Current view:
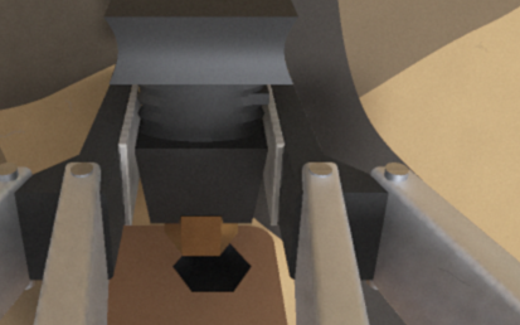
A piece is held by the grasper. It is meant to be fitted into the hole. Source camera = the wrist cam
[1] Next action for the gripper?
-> Move the piece 3.3 mm right and 1.0 mm away from the camera. Then slide it straight in.

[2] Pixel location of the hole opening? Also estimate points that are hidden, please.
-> [212, 266]

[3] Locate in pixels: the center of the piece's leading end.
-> [201, 234]

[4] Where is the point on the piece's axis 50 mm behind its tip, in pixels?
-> [201, 79]

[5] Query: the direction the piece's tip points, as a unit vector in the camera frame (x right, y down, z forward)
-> [0.00, 0.89, 0.46]

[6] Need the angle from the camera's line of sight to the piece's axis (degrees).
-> 50°

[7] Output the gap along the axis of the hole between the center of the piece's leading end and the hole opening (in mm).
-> 13.0 mm

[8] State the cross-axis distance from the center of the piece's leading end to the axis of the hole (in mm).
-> 3.4 mm
